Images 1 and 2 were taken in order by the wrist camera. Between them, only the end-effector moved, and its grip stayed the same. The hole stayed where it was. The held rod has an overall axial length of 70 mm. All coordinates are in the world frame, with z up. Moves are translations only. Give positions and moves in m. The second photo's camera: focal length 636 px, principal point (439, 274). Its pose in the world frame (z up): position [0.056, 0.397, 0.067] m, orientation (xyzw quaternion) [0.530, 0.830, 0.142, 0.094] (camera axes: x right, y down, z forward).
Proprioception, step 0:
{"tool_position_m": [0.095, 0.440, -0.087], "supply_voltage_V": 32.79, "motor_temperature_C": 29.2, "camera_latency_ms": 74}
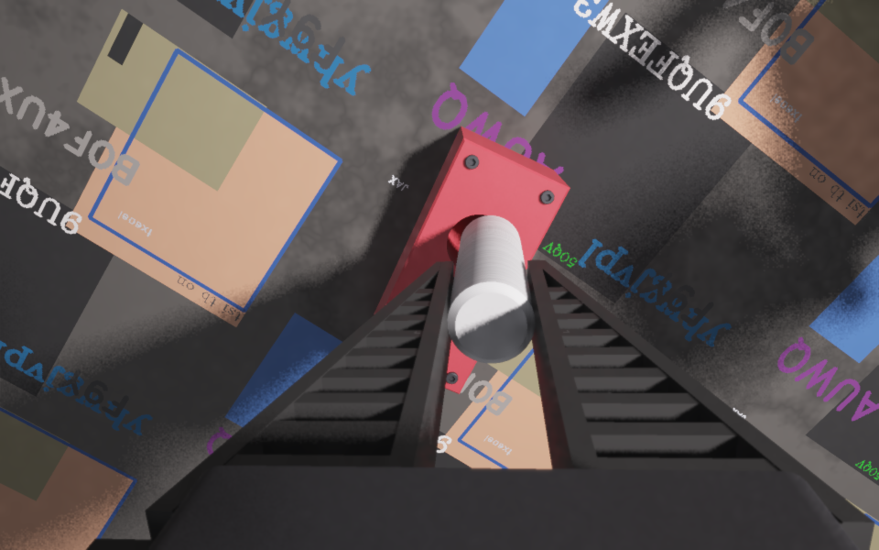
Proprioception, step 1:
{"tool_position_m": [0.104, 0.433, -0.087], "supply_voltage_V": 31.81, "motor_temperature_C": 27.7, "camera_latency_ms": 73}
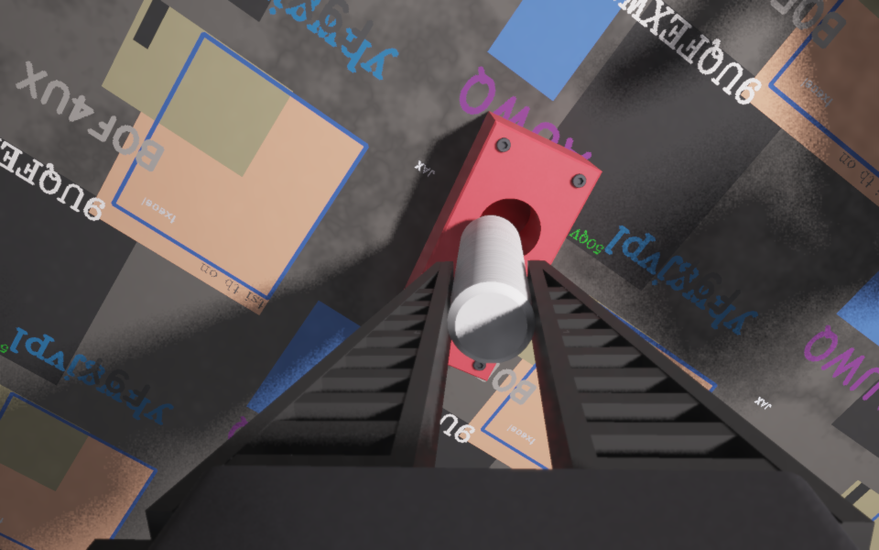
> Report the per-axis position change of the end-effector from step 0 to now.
[0.009, -0.007, 0.000]

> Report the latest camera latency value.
73 ms

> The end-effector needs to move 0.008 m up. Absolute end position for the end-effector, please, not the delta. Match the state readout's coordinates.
[0.104, 0.433, -0.079]
